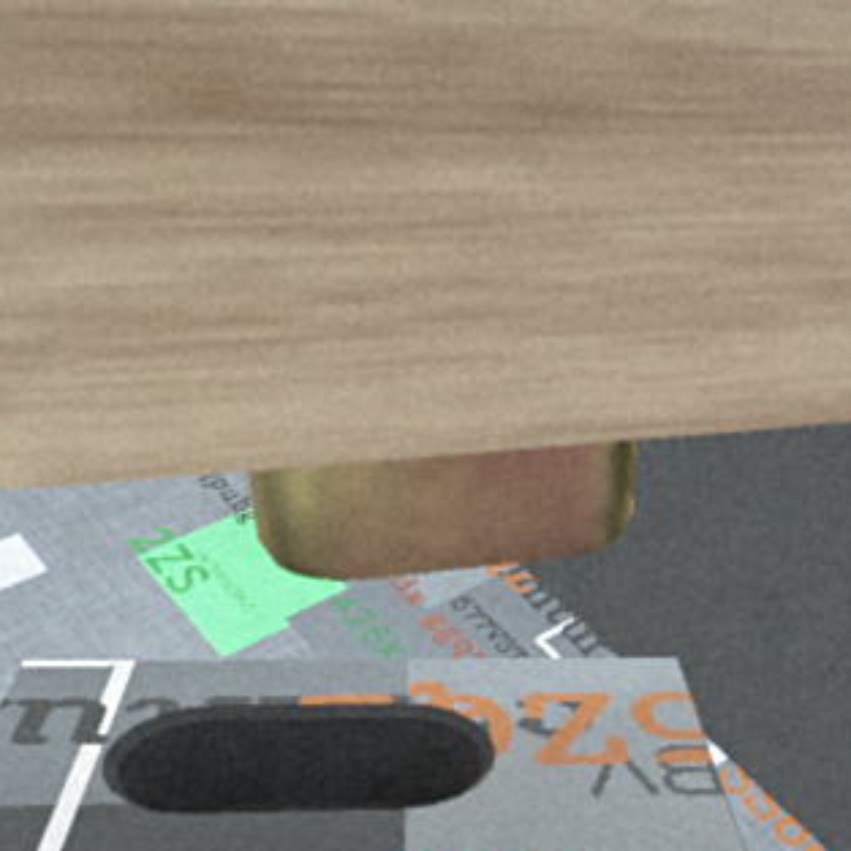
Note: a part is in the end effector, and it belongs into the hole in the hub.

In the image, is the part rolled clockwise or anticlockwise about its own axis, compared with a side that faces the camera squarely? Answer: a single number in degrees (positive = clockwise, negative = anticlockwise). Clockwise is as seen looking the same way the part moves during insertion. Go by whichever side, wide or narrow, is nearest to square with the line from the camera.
-13

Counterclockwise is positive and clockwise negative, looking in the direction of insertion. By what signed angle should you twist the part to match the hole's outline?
-13°

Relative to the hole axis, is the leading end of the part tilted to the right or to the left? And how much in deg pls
1° right

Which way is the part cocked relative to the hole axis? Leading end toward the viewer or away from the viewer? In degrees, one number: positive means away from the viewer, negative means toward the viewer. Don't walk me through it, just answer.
-1

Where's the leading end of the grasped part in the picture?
(450, 537)

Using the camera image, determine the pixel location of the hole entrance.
(303, 754)

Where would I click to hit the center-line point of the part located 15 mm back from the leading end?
(442, 302)

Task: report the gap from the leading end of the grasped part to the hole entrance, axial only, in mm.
17.9

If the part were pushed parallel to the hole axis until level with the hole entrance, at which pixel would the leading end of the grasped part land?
(453, 754)

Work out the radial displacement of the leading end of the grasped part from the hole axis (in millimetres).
11.4
